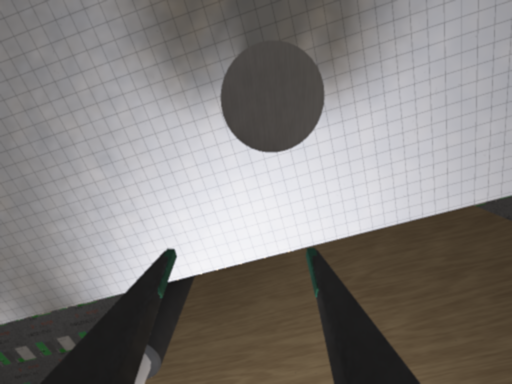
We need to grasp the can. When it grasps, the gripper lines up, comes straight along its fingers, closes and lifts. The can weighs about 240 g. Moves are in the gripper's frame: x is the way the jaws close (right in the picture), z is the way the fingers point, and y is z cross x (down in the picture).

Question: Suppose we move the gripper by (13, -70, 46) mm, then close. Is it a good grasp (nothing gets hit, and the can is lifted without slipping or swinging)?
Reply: Yes

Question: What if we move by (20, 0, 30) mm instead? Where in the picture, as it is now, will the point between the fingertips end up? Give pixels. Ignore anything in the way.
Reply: (270, 220)

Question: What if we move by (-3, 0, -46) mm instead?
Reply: (228, 330)

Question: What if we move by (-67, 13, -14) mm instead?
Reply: (131, 284)

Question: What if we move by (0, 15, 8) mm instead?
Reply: (242, 257)

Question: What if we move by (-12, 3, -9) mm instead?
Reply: (221, 266)

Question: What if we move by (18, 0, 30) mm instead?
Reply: (268, 220)

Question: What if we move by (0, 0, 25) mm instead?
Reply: (243, 225)

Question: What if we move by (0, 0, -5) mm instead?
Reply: (240, 258)
